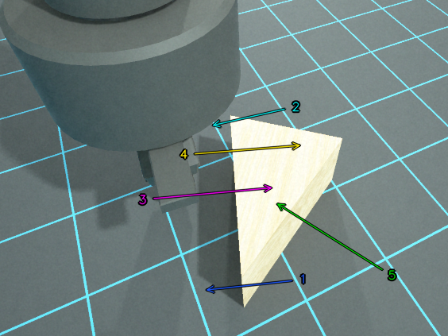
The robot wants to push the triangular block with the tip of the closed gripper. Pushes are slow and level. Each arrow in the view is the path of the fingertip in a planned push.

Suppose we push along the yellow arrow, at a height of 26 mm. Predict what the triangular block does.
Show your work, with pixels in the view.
The push goes from [194, 153] to [299, 145].
In the view, it goes mostly right.
The center of mass is at [272, 189]. Projected to the push's height, it's at [272, 183].
The push's line passes above the center of mass.
Pushing right, above the center of mass, turns it clockwise.
Answer: It slides, and turns clockwise by about 55° (seen from above).
